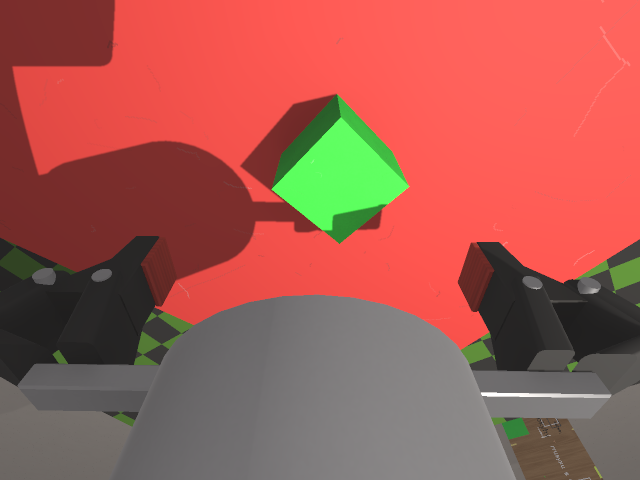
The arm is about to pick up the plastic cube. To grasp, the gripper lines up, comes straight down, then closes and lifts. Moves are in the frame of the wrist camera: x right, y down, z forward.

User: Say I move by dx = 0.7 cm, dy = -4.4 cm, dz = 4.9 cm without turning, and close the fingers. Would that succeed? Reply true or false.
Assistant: true
